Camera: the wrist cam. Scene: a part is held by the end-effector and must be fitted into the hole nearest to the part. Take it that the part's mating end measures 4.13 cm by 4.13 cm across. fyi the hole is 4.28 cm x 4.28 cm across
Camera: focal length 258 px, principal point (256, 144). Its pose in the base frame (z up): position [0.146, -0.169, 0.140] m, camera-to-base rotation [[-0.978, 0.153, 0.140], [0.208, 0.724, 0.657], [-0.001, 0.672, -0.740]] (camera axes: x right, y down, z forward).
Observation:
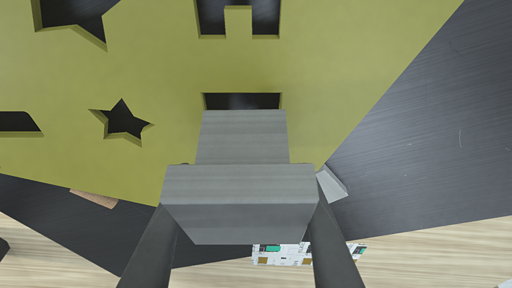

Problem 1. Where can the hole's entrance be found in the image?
(242, 125)
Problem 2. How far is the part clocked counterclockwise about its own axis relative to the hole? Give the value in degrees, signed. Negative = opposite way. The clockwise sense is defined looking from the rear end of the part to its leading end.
1
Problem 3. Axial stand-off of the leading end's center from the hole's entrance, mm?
8.5 mm
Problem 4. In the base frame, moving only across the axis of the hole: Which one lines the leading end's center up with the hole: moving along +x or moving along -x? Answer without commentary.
+x
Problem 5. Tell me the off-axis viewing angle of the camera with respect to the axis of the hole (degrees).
38 degrees
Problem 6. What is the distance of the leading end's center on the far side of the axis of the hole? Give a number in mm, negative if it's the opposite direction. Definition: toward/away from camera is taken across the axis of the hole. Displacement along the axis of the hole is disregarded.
-0.8
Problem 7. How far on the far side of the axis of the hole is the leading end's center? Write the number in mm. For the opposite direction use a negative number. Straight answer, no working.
-0.8
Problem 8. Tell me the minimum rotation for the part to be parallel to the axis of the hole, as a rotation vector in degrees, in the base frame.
[12, -3, 0]
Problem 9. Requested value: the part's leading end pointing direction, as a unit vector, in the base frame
[-0.05, -0.21, -0.98]
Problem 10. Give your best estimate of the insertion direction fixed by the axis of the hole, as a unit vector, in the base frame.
[0.00, 0.00, -1.00]
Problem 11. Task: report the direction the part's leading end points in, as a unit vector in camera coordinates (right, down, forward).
[0.00, -0.81, 0.58]
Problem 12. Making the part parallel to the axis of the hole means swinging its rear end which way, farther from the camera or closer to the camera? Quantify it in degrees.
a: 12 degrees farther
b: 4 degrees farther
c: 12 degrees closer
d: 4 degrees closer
c
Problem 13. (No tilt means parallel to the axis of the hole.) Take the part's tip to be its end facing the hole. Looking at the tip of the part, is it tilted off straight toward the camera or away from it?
Toward
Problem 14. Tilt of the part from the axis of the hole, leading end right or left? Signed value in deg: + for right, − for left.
-1
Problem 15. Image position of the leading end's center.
(246, 133)
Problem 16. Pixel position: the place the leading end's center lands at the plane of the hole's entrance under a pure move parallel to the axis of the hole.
(246, 124)
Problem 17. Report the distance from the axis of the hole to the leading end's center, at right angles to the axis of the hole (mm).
2.5 mm
